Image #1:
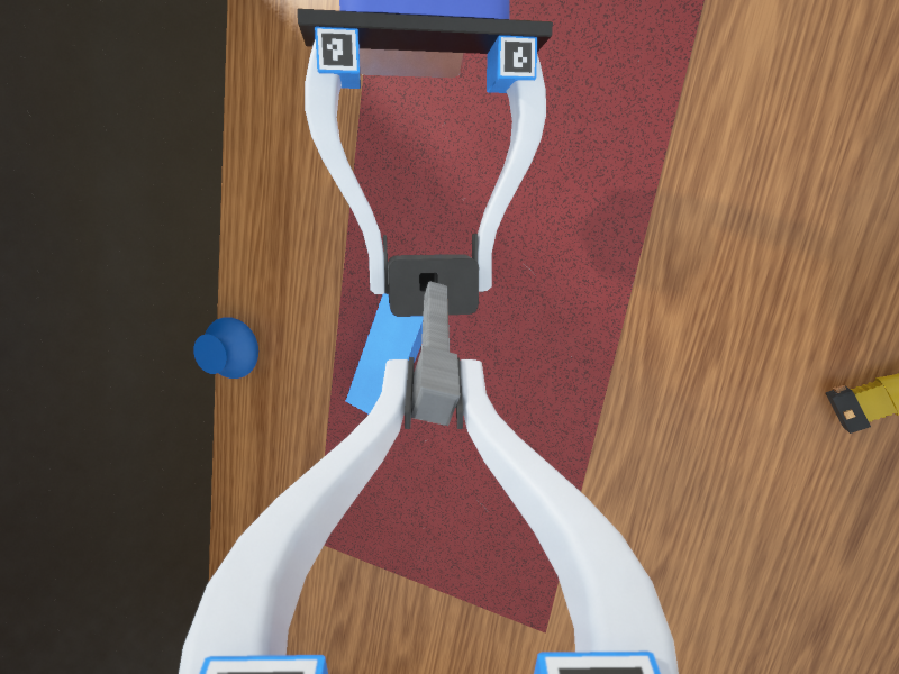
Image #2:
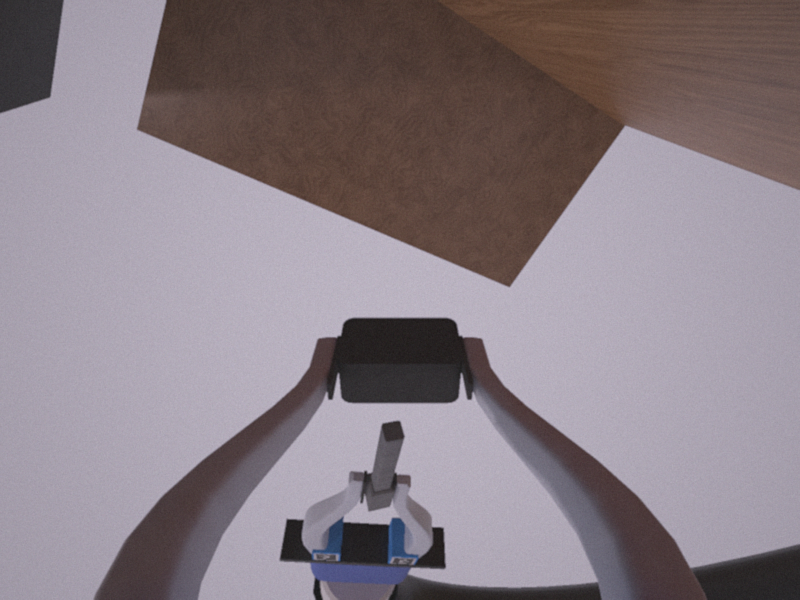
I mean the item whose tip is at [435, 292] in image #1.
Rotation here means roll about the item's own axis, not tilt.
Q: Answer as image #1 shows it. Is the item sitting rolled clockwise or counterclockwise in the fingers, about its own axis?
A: Clockwise
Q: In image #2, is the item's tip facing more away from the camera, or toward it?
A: Toward
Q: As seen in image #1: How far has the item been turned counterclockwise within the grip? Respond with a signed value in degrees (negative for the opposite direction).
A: -16
